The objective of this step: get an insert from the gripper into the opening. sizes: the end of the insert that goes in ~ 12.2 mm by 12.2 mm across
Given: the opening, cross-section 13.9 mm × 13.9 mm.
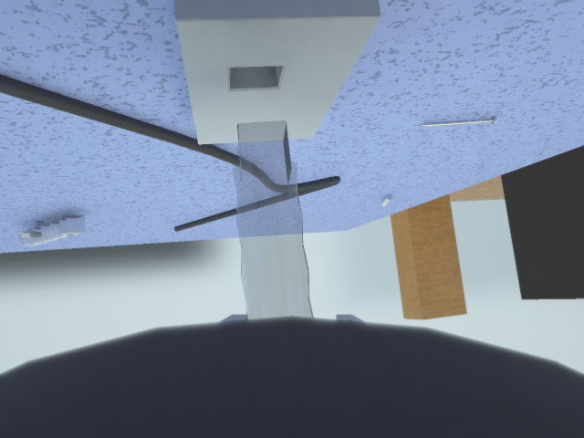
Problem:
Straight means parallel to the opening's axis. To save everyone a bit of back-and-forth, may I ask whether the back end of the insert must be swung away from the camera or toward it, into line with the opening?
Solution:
Away
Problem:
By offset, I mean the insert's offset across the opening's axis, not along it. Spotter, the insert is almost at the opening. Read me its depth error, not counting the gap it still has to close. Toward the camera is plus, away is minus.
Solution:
+5.0 mm
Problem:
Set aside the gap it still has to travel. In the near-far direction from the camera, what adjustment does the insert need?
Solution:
Move it farther from the camera.
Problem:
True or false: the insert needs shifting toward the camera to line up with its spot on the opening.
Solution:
False
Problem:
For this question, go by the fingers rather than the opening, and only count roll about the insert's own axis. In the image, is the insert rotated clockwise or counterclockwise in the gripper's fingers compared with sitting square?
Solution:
clockwise
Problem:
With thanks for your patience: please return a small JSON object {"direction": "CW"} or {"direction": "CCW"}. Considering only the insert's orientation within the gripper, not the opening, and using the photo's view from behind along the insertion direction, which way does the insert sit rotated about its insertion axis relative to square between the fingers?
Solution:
{"direction": "CW"}
